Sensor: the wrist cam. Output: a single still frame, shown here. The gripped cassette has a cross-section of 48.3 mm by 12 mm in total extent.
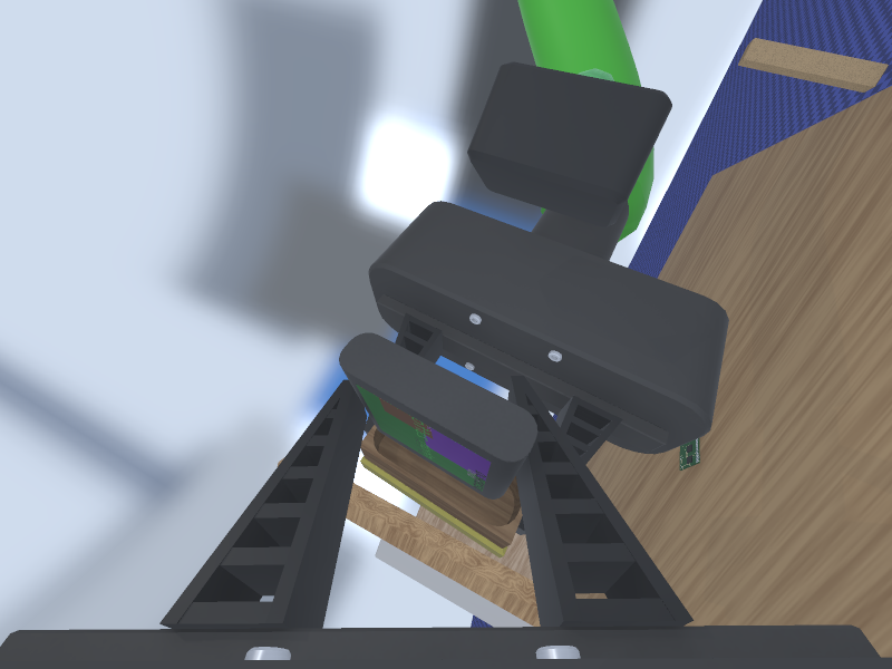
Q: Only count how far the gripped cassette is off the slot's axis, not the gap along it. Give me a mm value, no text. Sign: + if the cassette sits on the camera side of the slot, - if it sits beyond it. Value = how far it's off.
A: -3.3
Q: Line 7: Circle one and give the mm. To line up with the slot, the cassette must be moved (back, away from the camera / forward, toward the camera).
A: Forward, toward the camera, 3.3 mm
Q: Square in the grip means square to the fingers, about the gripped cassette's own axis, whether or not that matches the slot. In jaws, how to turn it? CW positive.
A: -31°
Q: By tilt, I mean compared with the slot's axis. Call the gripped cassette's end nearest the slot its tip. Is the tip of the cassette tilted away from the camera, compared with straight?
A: Yes
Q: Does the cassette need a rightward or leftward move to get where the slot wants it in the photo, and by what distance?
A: Rightward, 2.4 mm
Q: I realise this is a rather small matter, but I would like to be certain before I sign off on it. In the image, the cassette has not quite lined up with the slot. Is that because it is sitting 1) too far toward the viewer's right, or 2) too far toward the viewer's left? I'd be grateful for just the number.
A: 2
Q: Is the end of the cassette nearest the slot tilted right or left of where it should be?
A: right
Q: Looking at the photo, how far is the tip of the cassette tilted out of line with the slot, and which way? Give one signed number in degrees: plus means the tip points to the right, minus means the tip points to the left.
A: 4°
